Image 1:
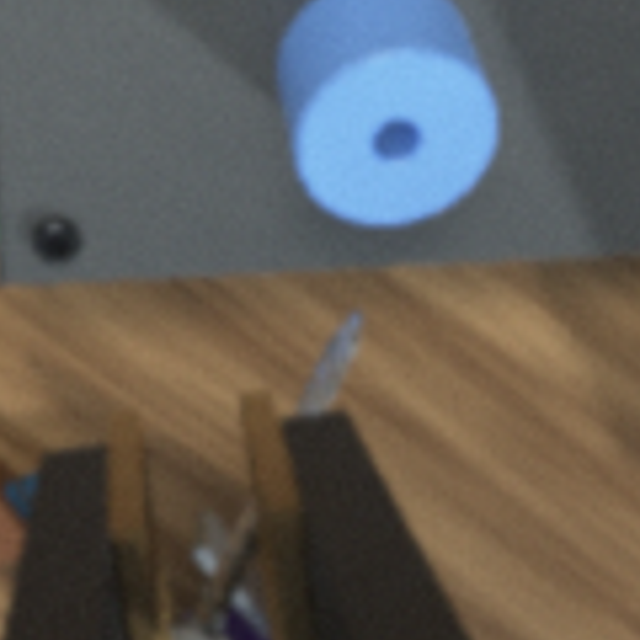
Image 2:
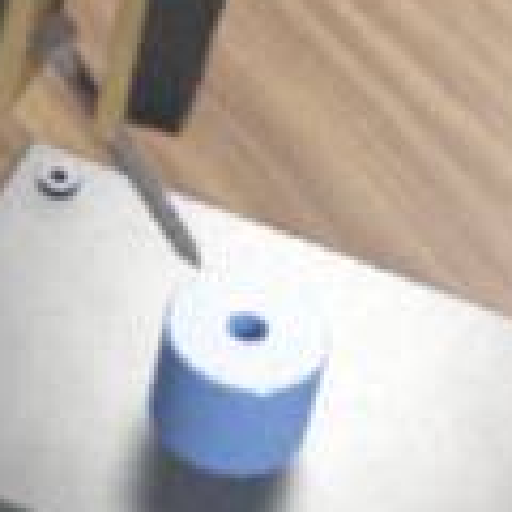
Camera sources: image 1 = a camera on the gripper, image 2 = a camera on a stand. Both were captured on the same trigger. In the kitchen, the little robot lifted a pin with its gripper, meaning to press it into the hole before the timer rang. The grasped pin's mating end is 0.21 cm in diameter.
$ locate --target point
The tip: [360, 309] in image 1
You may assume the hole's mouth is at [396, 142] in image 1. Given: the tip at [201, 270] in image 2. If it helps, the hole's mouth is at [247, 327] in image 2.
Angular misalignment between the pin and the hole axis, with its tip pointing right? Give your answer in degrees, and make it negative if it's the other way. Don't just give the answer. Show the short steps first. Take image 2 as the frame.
Tip at [201, 270]
30 mm back along its center line: [58, 48]
If it were straight, that would be at [254, 18]
The difference has a component of 185.1 px left
At about 12.31 px/mm, that's 185.1 / 12.31 = 15.0 mm
Its back end leans asin(15.0 / 30) = 30° that way, so its tip points right
Answer: 30
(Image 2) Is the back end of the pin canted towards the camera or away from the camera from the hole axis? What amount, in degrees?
9° towards
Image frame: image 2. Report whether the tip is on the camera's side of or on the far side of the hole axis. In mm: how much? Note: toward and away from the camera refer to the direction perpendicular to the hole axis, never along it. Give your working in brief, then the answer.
Image 2: tip at [201, 270], hole at [247, 327]
Image 1: tip at [360, 309], hole at [396, 142]
Let g be the gap along the axis, d the offset away from image 2's camera, and s the offset to the right in image 2
s ≈ -5.2 mm
In image 2 it looks 3.9 mm out along the axis: 0.68 g + 0.73 d + 0.01 s = 3.9
In image 1 it looks 10.9 mm out along the axis: 0.56 g - 0.82 d + 0.11 s = 10.9
Solving: g = 12.0 mm, d = -5.8 mm
Answer: 5.8 mm to the camera's side
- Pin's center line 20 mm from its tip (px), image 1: [259, 514]
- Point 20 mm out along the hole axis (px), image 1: [442, 296]
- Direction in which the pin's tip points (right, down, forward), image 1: [0.43, -0.77, 0.48]
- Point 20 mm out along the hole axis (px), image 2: [283, 174]
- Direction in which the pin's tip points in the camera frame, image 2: [0.44, 0.65, 0.62]
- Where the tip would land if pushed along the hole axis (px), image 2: [181, 360]
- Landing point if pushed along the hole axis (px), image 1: [338, 218]
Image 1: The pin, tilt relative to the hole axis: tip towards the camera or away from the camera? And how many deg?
5° towards
